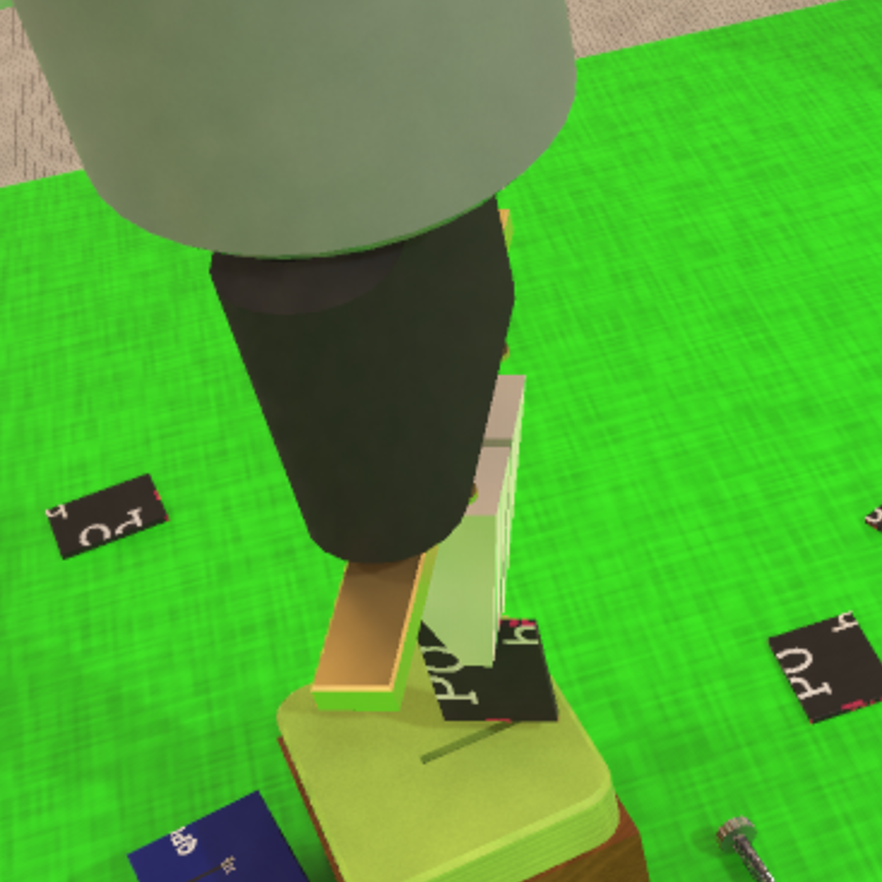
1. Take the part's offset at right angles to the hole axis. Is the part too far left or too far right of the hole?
right
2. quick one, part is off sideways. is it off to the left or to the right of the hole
to the right
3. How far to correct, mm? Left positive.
6 mm
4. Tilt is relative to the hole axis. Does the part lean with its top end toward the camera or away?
toward
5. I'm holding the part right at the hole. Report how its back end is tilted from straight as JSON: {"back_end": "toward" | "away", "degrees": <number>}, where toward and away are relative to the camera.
{"back_end": "toward", "degrees": 6}
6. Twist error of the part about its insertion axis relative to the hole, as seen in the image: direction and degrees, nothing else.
clockwise 31°
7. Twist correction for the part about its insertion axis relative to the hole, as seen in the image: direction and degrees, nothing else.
counterclockwise 31°
